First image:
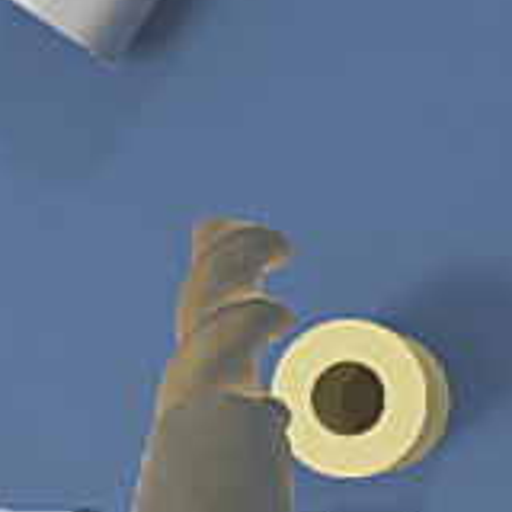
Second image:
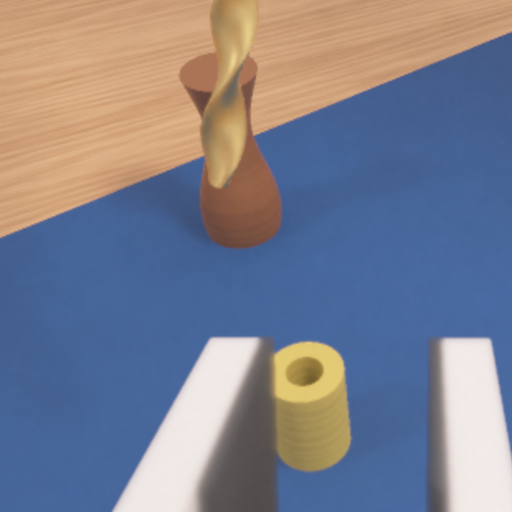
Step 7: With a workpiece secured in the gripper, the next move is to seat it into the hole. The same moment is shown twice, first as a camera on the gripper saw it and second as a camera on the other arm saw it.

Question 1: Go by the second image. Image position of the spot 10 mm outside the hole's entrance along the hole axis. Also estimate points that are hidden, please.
(301, 348)
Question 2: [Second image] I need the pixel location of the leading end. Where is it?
(218, 180)
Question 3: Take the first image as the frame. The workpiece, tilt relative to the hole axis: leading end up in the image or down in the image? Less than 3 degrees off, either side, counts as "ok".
up
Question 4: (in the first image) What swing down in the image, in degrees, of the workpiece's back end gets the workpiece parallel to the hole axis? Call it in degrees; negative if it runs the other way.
-19
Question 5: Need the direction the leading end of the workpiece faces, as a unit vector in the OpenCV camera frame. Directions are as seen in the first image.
[-0.06, -0.22, 0.97]
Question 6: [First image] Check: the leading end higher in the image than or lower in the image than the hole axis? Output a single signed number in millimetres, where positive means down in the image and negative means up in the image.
-15.6
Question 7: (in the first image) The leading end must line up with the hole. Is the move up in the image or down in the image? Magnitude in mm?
15.6 mm down
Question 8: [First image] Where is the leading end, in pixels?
(241, 243)
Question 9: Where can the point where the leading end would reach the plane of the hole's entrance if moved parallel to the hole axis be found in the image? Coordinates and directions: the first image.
(353, 296)
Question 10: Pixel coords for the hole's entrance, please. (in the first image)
(348, 398)
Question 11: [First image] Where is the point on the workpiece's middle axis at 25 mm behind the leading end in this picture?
(234, 304)
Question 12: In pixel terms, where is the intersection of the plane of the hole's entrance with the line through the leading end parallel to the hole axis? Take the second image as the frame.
(257, 393)
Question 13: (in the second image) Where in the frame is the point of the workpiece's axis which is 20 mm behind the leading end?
(226, 102)
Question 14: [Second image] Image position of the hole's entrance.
(304, 371)
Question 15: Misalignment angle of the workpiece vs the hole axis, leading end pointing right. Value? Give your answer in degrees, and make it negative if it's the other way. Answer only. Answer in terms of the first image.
-10
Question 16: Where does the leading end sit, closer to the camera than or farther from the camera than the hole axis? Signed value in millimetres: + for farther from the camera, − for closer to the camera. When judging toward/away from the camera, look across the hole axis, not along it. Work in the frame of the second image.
-5.2
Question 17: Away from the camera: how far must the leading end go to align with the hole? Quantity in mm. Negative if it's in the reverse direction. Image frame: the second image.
+5.2
